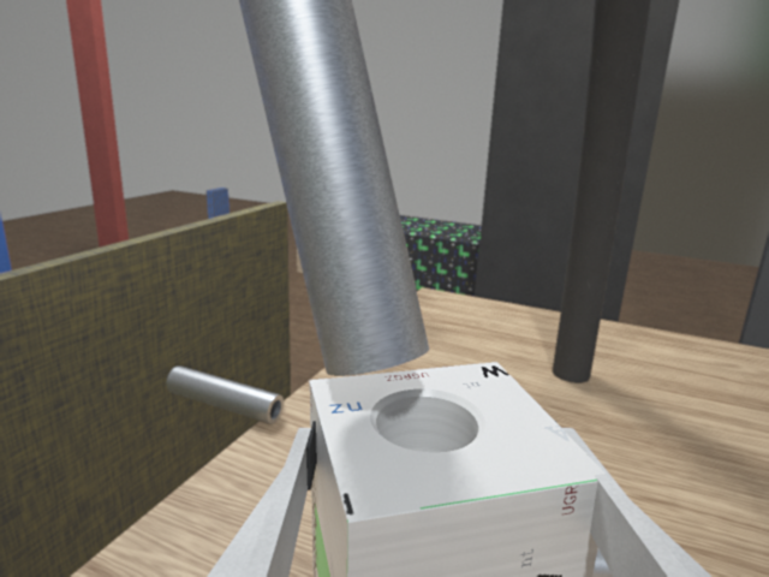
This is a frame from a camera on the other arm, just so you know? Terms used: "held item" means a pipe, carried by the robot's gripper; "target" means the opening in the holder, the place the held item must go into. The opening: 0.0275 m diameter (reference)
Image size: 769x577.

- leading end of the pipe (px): [377, 359]
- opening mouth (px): [427, 417]
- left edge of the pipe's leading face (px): [326, 370]
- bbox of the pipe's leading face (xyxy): [326, 345, 429, 376]
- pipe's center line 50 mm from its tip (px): [334, 168]
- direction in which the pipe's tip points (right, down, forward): [0.22, 0.97, 0.06]
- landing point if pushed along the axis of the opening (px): [376, 416]
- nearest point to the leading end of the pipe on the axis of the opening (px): [431, 361]
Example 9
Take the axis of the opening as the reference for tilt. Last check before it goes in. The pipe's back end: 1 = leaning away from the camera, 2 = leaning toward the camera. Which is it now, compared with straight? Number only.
1
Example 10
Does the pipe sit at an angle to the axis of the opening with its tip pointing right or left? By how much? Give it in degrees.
right, 15°
